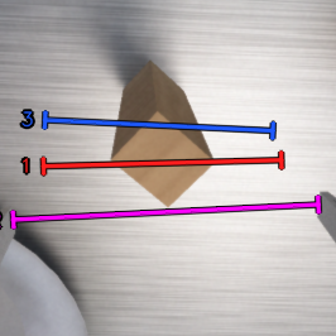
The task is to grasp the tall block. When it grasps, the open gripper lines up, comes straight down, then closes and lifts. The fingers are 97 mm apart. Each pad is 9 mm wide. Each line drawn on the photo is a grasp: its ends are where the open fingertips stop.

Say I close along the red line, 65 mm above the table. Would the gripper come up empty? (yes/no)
yes
